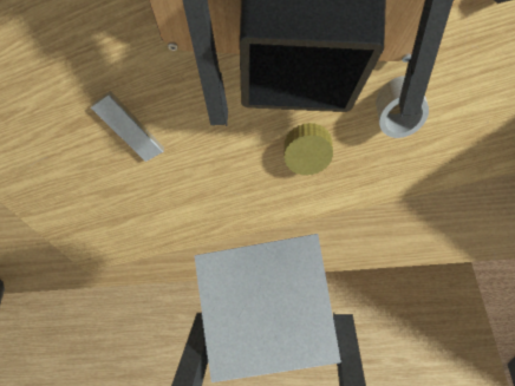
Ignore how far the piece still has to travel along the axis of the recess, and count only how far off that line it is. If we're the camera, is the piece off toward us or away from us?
toward us

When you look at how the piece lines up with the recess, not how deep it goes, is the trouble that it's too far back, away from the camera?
No

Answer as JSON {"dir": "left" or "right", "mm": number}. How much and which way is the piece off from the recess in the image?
{"dir": "left", "mm": 18.4}

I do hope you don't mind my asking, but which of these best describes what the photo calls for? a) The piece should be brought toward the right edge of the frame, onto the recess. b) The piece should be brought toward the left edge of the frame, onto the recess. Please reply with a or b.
a

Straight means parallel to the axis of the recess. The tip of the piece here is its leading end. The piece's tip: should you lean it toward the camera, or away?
toward

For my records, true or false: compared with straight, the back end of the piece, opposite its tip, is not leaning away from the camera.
True

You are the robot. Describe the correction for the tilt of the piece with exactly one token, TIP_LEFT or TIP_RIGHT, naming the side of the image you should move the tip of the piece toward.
TIP_RIGHT

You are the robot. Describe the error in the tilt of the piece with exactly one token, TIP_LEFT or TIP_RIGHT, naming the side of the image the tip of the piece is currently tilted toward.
TIP_LEFT
